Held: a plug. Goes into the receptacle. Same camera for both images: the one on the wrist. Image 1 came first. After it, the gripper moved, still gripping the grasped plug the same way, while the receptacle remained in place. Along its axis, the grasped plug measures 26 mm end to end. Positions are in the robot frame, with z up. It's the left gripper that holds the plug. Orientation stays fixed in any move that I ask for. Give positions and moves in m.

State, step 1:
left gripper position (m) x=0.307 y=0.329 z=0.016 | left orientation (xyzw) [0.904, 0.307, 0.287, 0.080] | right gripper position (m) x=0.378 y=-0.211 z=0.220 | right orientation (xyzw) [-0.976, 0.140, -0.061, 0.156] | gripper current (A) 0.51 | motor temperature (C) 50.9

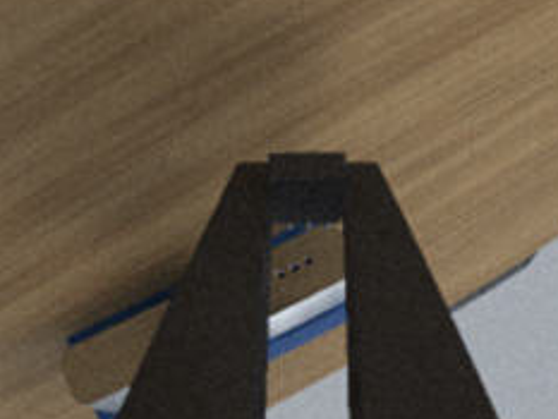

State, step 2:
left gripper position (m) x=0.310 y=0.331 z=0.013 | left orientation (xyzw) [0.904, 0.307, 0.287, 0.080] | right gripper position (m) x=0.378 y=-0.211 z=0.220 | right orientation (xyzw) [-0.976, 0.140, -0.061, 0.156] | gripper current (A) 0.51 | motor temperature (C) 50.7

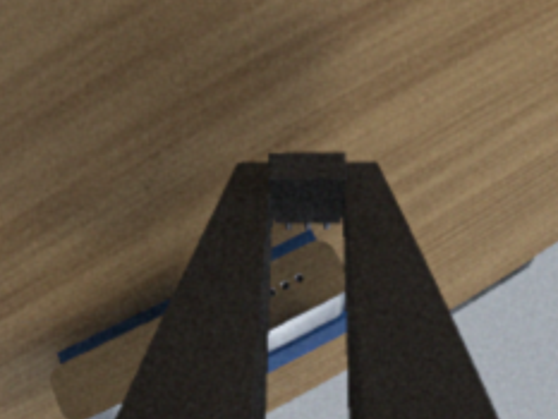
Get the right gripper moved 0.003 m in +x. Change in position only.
x=0.003 y=0.000 z=0.000
